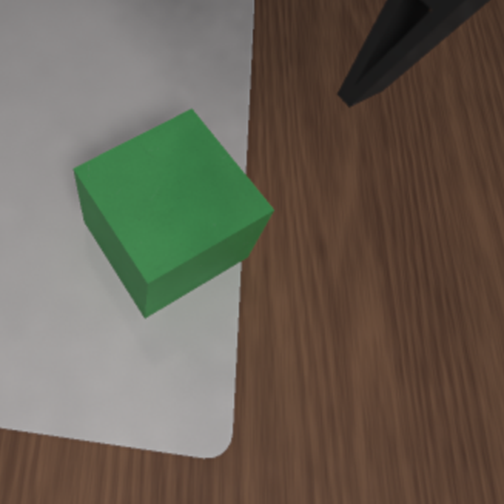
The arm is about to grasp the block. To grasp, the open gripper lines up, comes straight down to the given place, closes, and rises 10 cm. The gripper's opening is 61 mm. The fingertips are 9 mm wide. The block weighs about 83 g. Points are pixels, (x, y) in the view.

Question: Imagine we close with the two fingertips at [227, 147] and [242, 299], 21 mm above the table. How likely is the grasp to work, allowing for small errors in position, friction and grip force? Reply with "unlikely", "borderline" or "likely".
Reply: unlikely
